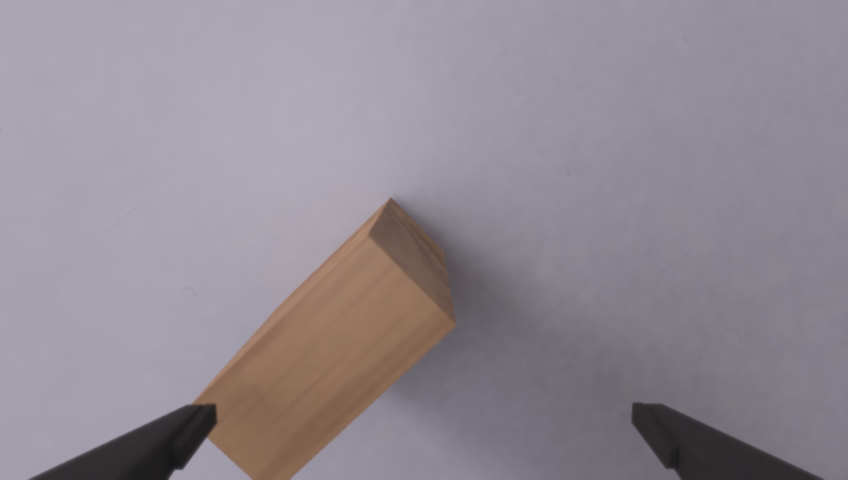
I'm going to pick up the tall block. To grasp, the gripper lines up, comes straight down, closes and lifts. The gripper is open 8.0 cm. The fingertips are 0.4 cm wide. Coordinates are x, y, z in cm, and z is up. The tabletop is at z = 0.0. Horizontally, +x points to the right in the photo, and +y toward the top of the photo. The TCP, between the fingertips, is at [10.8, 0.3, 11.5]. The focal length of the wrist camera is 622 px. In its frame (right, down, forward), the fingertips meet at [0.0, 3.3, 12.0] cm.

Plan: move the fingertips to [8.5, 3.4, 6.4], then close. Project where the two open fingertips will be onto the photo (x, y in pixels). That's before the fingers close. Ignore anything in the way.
[187, 220] and [486, 219]

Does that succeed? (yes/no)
no

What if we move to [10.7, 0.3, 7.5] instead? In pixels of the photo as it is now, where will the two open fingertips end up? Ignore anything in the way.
[263, 344] and [575, 343]

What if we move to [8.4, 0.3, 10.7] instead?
[115, 395] and [503, 395]

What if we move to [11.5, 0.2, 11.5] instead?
[253, 418] and [666, 417]

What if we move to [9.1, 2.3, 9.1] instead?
[171, 284] and [524, 284]

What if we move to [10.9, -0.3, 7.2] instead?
[274, 363] and [577, 363]

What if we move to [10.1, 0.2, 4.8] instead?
[269, 319] and [534, 318]

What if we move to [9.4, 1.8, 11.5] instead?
[140, 335] and [562, 334]
